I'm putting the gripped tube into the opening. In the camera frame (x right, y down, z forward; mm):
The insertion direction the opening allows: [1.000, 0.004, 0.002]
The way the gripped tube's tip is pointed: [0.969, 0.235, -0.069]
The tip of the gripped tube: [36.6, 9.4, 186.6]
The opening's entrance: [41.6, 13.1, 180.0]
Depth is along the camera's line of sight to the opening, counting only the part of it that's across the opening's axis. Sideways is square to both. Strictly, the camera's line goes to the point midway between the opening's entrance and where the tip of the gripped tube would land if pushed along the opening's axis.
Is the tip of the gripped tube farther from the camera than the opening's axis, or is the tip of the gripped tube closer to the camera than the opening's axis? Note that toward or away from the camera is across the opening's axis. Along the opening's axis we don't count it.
farther
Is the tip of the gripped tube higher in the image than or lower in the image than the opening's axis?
higher
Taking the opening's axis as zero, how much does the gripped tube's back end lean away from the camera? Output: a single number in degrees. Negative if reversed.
3
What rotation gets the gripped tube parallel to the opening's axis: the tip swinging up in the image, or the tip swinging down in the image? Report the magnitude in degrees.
up, 14°
